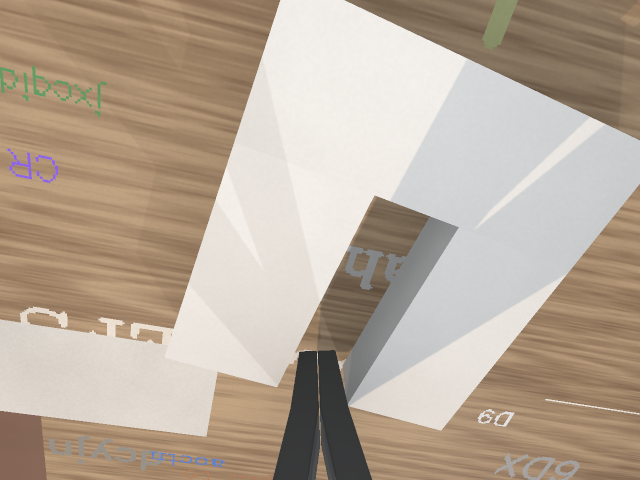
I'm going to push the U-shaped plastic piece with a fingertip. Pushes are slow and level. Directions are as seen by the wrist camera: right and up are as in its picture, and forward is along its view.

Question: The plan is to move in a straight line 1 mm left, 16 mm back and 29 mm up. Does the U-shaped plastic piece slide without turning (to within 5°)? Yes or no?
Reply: No
